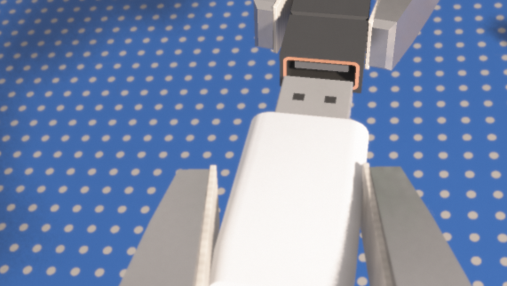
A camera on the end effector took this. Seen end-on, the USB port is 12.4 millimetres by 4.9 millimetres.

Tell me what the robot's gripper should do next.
It's lined up and straight, so guide it straight in.

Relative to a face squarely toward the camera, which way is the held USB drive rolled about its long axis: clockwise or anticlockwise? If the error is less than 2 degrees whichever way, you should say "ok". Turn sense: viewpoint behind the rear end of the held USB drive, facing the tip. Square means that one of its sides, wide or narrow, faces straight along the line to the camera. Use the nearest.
Anticlockwise

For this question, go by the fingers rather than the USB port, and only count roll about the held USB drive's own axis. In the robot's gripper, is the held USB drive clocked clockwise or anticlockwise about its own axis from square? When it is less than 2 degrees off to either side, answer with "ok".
ok

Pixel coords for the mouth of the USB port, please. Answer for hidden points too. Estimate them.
(320, 73)

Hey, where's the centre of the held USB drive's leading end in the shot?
(318, 88)

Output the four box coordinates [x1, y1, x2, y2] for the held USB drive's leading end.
[283, 74, 353, 101]

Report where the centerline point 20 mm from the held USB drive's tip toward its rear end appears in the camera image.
(302, 167)

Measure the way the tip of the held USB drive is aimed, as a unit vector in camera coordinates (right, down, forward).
[0.15, -0.61, 0.78]

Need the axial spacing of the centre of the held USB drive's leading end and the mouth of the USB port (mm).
4.3

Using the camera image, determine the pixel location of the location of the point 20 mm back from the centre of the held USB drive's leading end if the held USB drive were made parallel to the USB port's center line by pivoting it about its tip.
(303, 167)

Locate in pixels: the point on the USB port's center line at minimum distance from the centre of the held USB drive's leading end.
(318, 88)

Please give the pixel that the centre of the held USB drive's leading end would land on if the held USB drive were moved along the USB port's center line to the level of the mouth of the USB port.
(320, 73)
